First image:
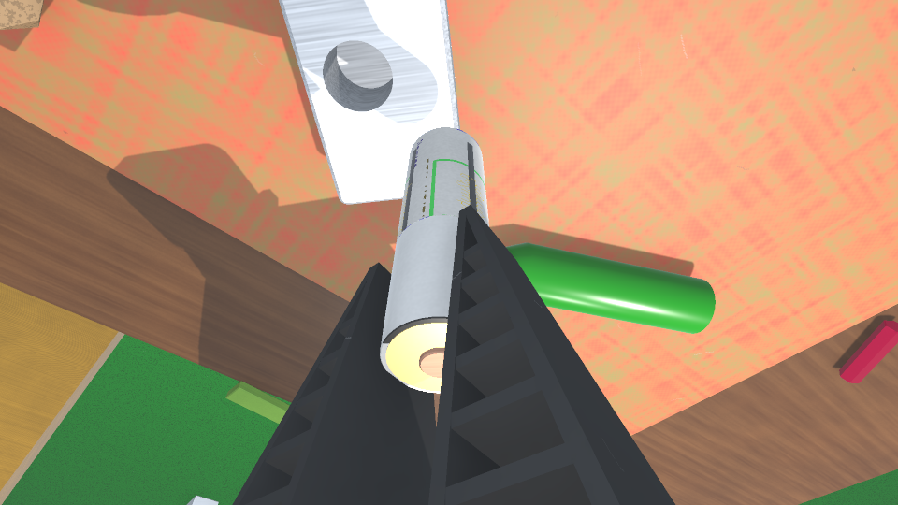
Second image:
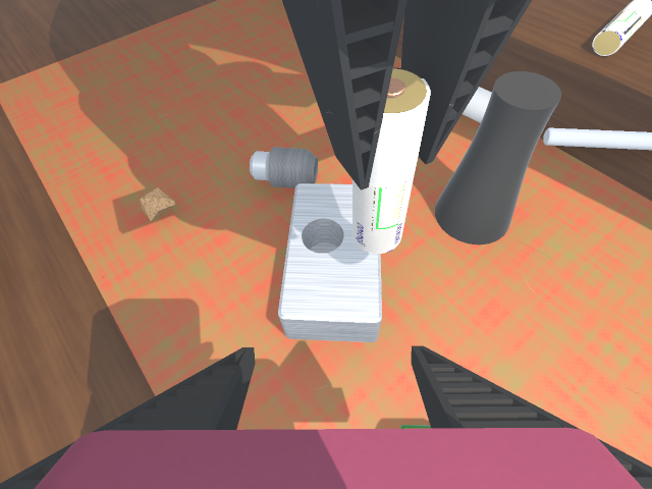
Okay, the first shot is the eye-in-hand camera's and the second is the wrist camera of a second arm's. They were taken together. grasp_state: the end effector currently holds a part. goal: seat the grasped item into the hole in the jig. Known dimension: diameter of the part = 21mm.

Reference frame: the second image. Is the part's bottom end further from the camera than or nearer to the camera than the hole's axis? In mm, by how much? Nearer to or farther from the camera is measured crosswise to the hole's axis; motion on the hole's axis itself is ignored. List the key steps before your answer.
The second image: tip at (377, 233), hole at (322, 235)
The first image: tip at (445, 160), hole at (358, 77)
Let g be the gap along the axis, d the offset away from the second image's camera, and s the offset to the right in the second image
s ≈ 25.4 mm
In the second image it looks -0.9 mm out along the axis: 0.58 g + 0.81 d - 0.09 s = -0.9
In the first image it looks 8.1 mm out along the axis: 0.34 g - 0.73 d - 0.59 s = 8.1
Solving: g = 28.2 mm, d = -18.5 mm
Final answer: nearer, 18.5 mm
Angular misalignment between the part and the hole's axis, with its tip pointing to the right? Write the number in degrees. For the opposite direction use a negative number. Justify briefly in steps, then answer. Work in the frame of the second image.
Tip at (377, 233)
50 mm back along its center line: (385, 145)
If it were straight, that would be at (388, 141)
The difference has a component of 2.7 px to the left
At about 3.18 px/mm, that's 2.7 / 3.18 = 0.8 mm
Its back end leans asin(0.8 / 50) = 1° that way, so its tip points to the right
Final answer: 1
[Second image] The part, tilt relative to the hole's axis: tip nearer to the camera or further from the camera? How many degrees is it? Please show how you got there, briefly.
If it were straight, the part would be seen about 36° from end-on
It's seen about 34° from end-on
Its back end leans 36 - 34 = 2° nearer to the camera, so its tip points further from the camera
Final answer: further, 2 degrees
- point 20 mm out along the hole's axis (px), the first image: (347, 100)
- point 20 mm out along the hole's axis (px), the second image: (320, 211)
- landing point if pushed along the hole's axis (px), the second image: (372, 266)
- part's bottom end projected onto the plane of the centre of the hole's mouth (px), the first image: (445, 122)
